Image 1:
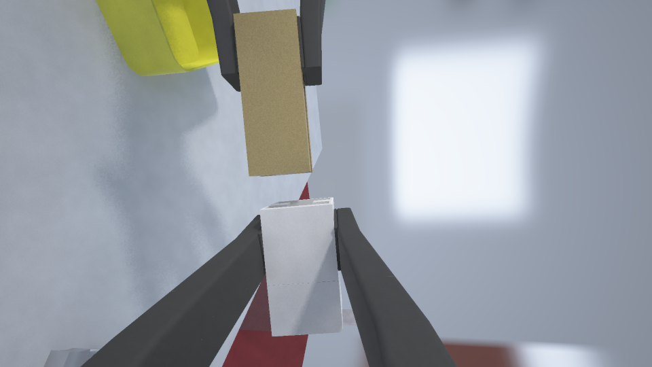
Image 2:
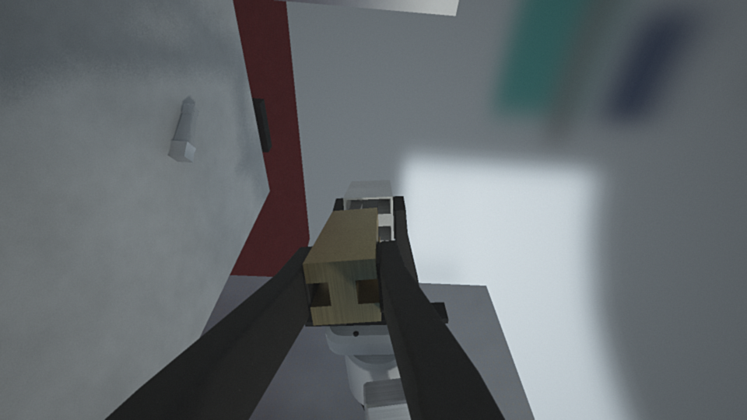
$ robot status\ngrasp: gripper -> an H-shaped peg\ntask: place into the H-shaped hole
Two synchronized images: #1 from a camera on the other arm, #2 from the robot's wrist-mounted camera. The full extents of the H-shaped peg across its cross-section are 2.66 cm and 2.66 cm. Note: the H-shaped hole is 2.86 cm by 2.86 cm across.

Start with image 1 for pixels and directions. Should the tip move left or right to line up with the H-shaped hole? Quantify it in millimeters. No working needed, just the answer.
6.7 mm right
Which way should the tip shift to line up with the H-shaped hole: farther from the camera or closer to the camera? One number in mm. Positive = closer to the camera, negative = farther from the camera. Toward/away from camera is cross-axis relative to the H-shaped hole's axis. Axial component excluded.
0.0
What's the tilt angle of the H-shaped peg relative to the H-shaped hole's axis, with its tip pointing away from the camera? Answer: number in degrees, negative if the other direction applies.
0
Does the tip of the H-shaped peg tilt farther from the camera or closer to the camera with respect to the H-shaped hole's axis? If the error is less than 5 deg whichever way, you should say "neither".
neither
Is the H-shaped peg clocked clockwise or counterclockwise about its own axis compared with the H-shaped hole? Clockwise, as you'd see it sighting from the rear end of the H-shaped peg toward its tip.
counterclockwise
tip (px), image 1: x=284, y=174
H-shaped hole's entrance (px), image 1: x=300, y=202
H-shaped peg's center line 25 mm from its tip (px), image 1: x=279, y=122
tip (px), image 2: x=357, y=230
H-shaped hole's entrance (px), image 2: x=369, y=220
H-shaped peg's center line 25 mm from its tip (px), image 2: x=353, y=246
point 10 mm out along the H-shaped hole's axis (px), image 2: x=368, y=225
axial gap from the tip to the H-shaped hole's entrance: 14.6 mm
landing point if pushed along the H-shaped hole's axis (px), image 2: x=358, y=222
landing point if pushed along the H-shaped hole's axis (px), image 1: x=287, y=203
